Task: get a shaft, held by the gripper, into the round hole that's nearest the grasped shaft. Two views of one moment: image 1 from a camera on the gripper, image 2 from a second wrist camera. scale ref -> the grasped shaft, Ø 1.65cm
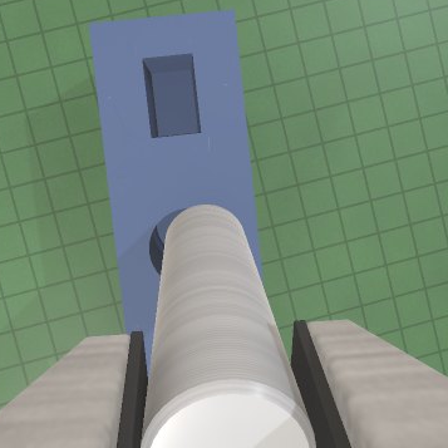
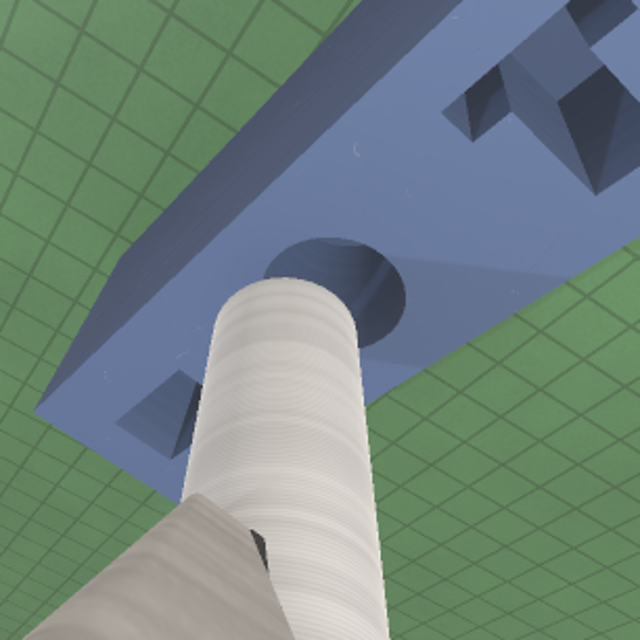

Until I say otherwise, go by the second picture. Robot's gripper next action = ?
Tilt the shaft's back end 6° left and 7° away from the camera, pivoting on its tip. Shift the shaft 4.8 mm right. Then push it straight in.
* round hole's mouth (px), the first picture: x=188, y=247
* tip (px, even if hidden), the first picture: x=205, y=241
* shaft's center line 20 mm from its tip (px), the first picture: x=210, y=292
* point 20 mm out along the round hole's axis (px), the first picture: x=189, y=278
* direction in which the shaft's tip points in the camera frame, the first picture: [-0.05, -0.19, 0.98]
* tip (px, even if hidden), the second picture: x=284, y=334
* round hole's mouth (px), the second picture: x=332, y=297
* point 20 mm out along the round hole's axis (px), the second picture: x=315, y=417
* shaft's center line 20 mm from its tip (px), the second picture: x=279, y=459
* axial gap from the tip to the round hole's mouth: 7.9 mm
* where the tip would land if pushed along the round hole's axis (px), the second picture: x=293, y=293
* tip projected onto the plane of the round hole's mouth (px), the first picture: x=203, y=232
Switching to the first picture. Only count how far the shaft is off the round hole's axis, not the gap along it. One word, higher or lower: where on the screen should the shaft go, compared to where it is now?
lower
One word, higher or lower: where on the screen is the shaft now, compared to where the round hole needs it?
higher
